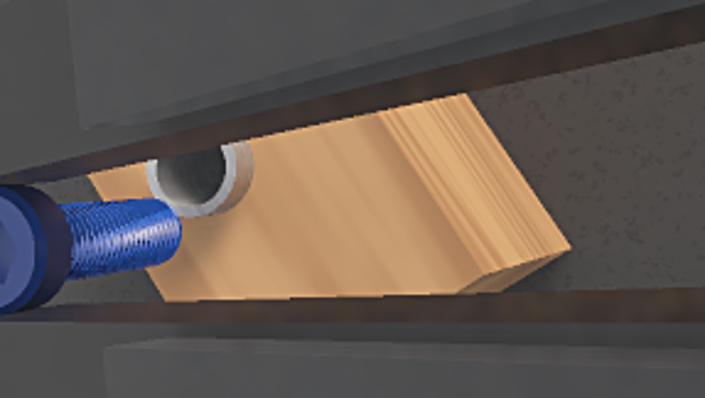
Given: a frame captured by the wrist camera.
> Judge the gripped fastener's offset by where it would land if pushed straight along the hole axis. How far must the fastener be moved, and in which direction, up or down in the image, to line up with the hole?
6.9 mm up
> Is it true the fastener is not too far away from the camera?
No
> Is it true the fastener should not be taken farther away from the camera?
Yes
